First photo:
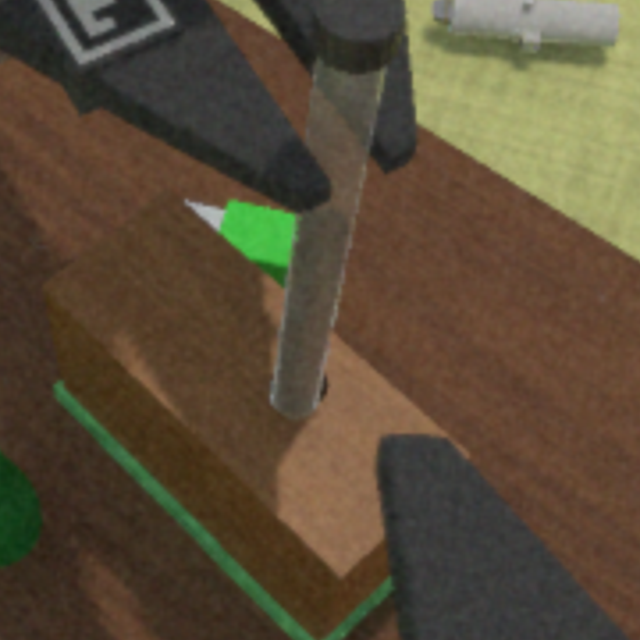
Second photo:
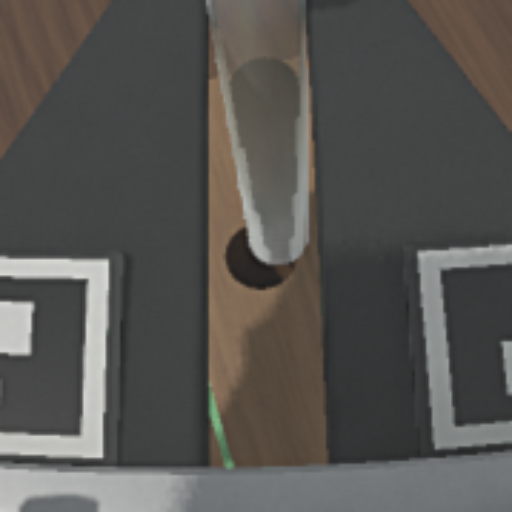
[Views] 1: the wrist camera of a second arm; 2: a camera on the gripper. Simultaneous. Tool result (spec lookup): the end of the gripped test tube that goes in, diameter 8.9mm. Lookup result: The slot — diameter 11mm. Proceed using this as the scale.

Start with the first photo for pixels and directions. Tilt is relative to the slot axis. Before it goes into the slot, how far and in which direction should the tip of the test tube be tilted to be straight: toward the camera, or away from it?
3° away from the camera
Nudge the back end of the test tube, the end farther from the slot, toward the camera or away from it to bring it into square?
Toward the camera
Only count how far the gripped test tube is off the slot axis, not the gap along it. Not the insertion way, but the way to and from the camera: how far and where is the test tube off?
3.7 mm too close to the camera
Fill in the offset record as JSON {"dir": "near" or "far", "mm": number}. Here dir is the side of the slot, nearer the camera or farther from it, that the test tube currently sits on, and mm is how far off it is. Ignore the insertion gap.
{"dir": "near", "mm": 3.7}
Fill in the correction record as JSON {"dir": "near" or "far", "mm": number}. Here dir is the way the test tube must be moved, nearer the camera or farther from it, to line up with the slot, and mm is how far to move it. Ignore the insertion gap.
{"dir": "far", "mm": 3.7}
